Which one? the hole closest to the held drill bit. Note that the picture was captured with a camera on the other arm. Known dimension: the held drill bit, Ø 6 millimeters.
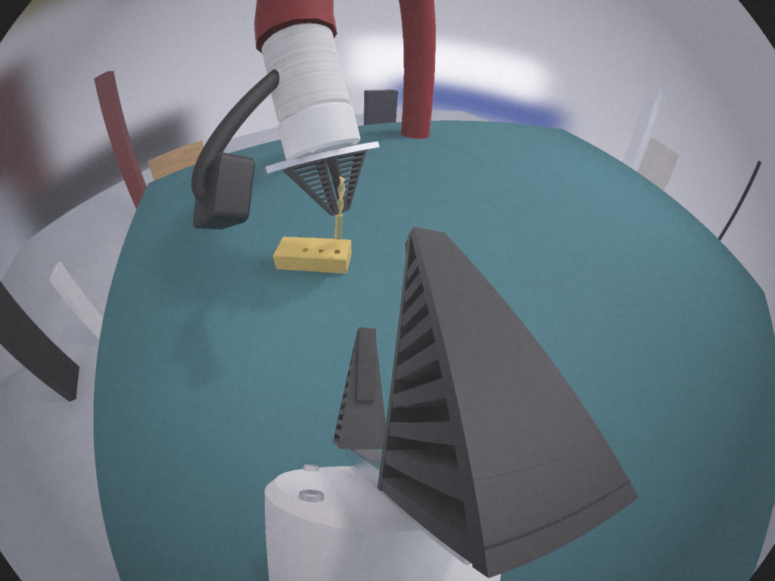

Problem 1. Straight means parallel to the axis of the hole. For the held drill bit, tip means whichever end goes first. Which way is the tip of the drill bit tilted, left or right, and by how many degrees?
Left, 6 degrees
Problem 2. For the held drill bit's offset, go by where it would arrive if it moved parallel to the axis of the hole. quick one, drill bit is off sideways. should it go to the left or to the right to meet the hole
to the left
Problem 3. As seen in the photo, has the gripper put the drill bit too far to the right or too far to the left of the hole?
It has put it too far to the right.
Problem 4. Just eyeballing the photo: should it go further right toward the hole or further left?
It should go further left.
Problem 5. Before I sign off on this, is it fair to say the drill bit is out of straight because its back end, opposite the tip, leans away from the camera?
No
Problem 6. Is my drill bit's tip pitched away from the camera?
Yes.
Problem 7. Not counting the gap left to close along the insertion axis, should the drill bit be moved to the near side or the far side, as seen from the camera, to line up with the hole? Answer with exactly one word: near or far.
far
